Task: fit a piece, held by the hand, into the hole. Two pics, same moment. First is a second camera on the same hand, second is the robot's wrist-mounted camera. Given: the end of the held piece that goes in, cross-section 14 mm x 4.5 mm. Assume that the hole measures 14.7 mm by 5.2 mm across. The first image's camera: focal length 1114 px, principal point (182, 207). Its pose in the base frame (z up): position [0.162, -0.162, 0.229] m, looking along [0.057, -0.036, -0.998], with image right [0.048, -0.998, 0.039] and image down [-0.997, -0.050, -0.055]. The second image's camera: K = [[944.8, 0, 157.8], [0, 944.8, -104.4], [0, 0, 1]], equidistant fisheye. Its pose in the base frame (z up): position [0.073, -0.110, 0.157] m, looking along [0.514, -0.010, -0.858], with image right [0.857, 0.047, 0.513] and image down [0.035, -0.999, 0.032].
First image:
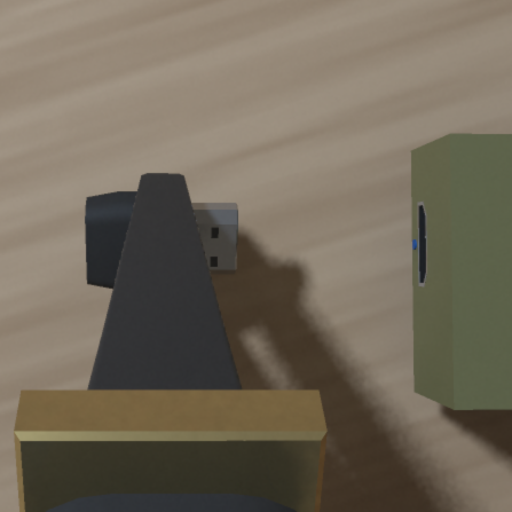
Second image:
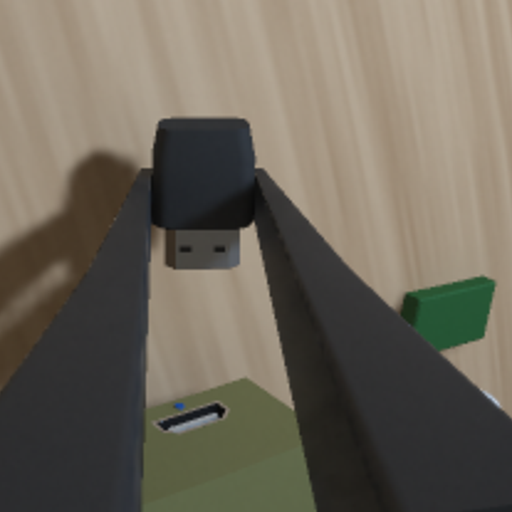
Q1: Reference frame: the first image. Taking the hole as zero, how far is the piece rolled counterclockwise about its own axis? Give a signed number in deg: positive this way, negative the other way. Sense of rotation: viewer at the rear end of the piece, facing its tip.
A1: -31

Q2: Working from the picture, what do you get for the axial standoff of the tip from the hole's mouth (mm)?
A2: 35.4

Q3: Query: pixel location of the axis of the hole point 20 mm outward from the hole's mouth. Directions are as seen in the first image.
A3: (317, 244)

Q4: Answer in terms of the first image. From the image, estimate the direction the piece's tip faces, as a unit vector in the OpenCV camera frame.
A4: [1.00, 0.00, 0.02]

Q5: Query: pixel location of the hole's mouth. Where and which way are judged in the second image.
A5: (194, 418)

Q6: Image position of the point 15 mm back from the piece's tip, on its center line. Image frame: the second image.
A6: (202, 191)

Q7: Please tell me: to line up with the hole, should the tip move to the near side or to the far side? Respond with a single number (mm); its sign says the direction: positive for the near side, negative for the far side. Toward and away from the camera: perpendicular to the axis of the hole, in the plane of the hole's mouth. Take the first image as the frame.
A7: -0.9

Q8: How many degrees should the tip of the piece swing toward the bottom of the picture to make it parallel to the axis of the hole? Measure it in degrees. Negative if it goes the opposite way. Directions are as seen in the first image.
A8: 0

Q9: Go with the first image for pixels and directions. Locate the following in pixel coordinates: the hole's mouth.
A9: (422, 243)

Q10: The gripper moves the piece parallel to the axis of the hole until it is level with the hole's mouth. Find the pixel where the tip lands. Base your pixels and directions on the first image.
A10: (423, 241)

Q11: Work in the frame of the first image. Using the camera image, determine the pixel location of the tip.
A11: (236, 241)

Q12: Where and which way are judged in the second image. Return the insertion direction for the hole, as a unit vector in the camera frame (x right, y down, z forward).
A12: [0.00, 1.00, 0.04]

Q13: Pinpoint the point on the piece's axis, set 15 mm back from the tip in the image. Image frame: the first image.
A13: (156, 241)

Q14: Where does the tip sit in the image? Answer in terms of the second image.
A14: (201, 265)

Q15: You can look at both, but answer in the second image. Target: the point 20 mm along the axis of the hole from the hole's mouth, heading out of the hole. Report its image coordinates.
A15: (195, 335)

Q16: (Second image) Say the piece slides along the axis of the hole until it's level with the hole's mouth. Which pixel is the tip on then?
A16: (198, 420)

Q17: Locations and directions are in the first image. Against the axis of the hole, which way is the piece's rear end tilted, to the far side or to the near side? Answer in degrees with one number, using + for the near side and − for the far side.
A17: -1

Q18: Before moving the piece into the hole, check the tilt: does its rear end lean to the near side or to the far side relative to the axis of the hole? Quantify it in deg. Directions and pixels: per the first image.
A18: 1 degree to the far side
